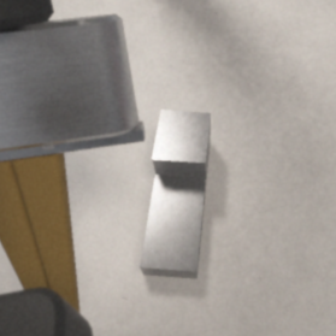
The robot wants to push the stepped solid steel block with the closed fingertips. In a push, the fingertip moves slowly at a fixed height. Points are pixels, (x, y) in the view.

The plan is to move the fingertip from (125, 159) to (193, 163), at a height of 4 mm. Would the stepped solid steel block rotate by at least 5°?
Yes.
